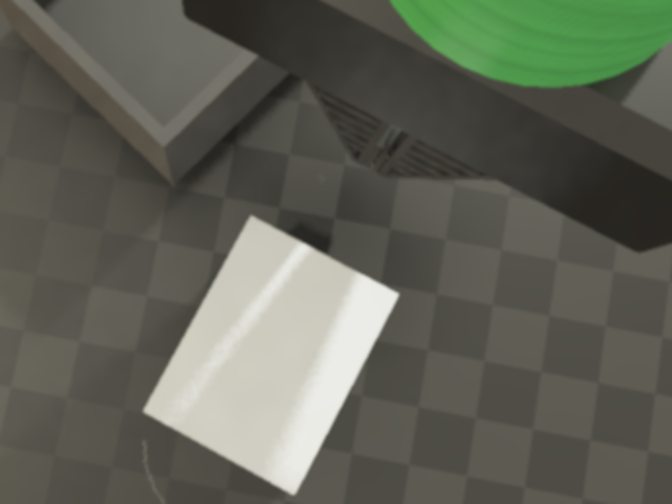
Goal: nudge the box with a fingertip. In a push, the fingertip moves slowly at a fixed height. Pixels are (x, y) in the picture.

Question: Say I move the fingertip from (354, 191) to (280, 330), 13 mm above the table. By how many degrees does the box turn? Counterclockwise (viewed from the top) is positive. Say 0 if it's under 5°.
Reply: 0
